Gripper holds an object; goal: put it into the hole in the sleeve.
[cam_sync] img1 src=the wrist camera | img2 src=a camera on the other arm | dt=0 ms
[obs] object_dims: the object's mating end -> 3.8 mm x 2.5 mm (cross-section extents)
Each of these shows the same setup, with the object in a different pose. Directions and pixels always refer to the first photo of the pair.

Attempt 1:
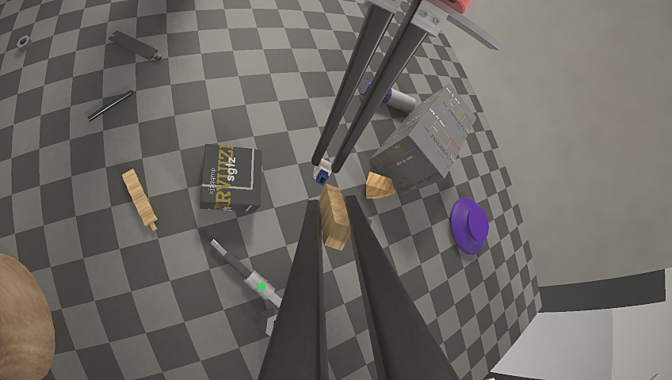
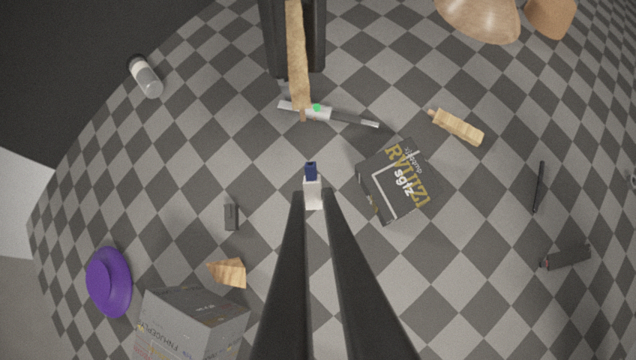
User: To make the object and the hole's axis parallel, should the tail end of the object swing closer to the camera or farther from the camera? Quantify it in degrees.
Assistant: farther, 8 degrees

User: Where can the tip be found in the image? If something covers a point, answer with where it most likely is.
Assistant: [327, 191]

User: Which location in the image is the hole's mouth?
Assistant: [322, 180]

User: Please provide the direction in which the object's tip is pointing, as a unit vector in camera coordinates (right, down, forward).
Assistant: [-0.11, -0.34, 0.94]

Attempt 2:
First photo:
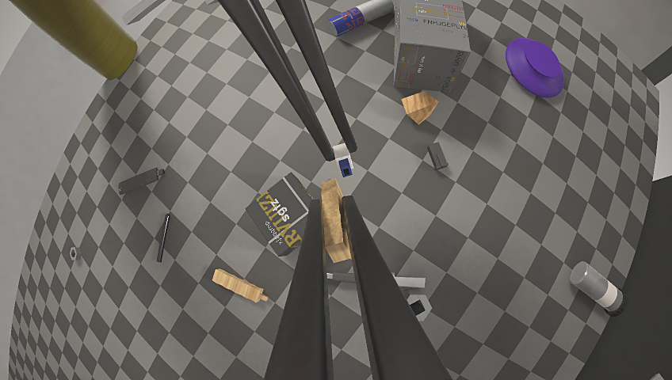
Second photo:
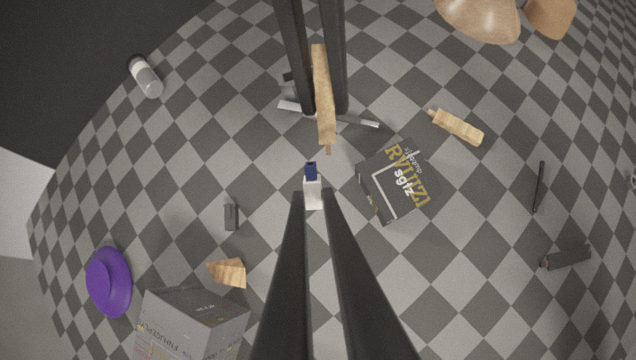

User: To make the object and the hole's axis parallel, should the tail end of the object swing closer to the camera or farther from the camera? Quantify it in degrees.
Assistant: farther, 2 degrees

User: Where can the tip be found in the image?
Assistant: [331, 181]

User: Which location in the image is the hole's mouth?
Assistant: [346, 171]

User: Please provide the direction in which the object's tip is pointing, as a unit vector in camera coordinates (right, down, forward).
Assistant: [-0.07, -0.58, 0.81]

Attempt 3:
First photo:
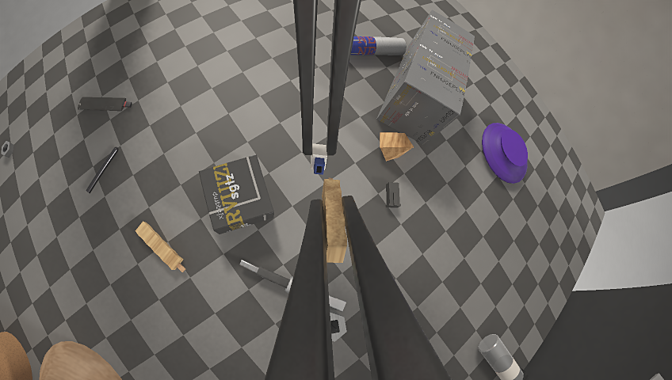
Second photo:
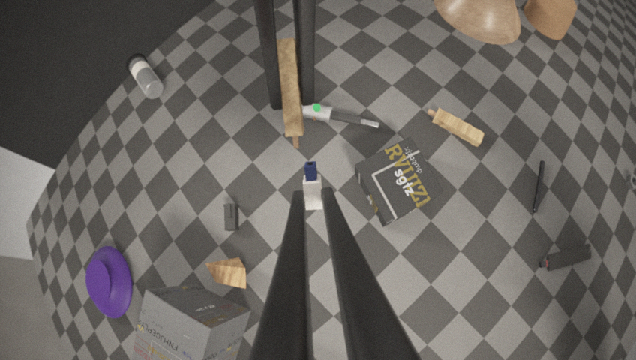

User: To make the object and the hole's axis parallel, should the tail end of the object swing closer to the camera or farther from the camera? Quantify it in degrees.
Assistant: closer, 3 degrees

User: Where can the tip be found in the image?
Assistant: [330, 180]

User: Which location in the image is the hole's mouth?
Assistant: [319, 169]

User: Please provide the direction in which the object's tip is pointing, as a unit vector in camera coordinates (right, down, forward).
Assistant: [-0.06, -0.60, 0.80]

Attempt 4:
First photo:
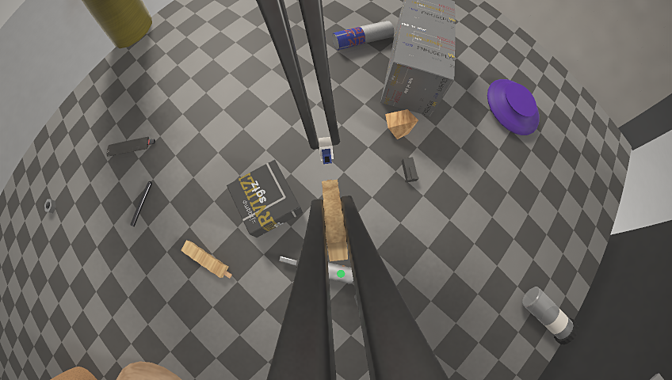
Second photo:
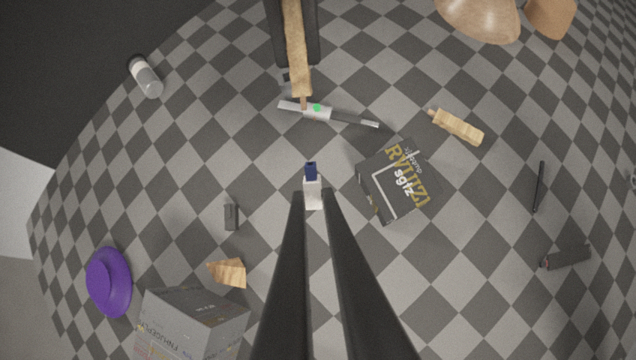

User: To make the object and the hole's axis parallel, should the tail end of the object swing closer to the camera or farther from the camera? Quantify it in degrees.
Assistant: 0 degrees

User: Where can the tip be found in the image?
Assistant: [329, 182]

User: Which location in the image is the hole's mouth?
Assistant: [327, 159]

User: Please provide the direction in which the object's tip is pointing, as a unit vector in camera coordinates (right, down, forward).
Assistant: [-0.08, -0.56, 0.83]
